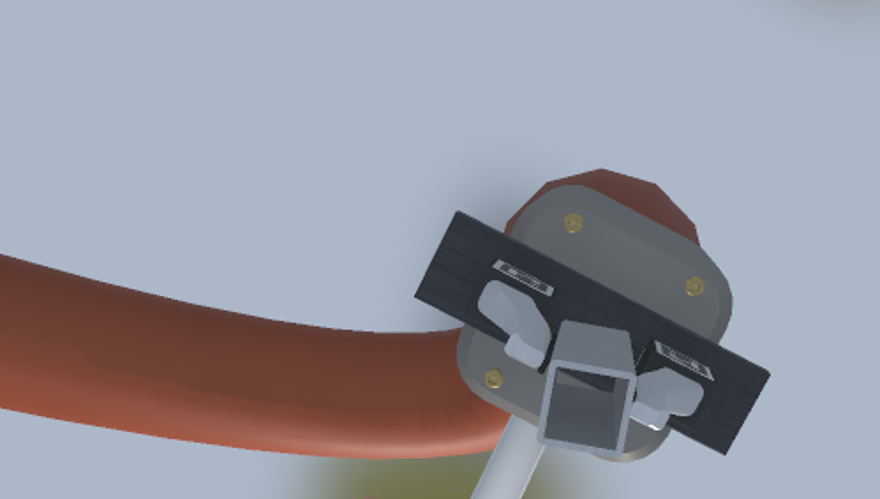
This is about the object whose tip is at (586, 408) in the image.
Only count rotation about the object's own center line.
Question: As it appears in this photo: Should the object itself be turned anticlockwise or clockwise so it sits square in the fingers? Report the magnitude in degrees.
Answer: Clockwise, 17°
